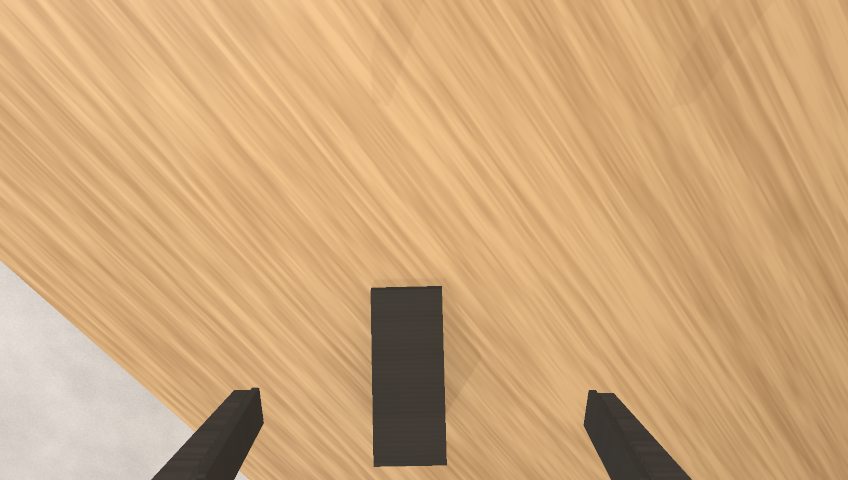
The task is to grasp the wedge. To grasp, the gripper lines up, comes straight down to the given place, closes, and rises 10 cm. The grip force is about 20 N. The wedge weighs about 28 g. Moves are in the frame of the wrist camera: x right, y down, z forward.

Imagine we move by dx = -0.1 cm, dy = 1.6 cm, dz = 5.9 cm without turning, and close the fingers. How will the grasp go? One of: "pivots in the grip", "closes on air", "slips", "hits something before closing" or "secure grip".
secure grip

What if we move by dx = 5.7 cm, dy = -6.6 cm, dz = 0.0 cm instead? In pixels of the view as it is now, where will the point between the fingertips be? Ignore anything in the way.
(625, 172)

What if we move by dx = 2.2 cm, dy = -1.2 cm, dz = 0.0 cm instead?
(502, 361)
